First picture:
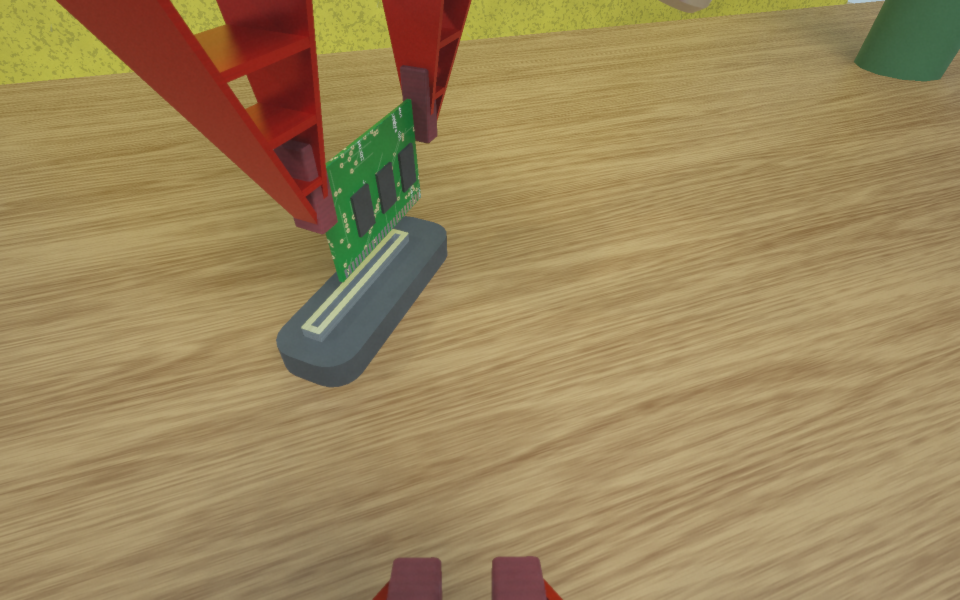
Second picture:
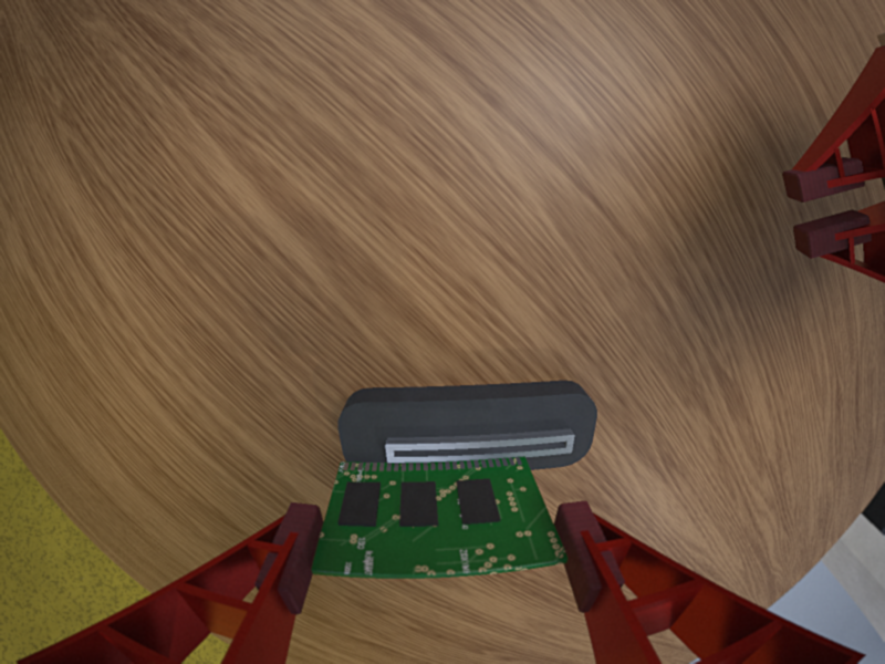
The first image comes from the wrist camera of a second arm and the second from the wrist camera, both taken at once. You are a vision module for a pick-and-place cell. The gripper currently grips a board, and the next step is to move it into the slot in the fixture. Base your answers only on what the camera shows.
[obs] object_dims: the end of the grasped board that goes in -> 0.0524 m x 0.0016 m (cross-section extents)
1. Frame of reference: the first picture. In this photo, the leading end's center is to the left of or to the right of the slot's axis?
Right

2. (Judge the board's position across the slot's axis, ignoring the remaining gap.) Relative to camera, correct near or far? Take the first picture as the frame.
Near

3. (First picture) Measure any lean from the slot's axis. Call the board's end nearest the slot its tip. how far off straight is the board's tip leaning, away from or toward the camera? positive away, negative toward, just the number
+2°

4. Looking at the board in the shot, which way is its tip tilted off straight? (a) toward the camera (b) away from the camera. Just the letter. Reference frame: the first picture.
b

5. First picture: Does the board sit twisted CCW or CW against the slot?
It sits twisted 2° CW.

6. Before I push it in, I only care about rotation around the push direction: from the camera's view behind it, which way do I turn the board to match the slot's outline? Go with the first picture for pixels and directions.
Counterclockwise

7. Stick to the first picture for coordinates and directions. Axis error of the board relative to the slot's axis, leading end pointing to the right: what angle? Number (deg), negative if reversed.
+2

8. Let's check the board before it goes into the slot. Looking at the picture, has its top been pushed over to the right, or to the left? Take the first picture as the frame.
Left
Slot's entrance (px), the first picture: (360, 275)
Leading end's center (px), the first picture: (384, 235)
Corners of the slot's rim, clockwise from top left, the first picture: (395, 233), (401, 234), (317, 327), (310, 325)
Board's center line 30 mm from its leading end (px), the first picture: (370, 159)
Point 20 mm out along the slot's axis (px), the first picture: (351, 227)
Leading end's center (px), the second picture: (433, 463)
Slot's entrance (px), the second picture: (482, 451)
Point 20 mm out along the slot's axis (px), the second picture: (490, 495)
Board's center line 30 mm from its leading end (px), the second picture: (439, 545)
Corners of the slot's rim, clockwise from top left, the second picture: (393, 450), (567, 441), (566, 447), (394, 457)
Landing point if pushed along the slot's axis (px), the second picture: (433, 447)
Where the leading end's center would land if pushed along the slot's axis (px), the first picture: (386, 252)
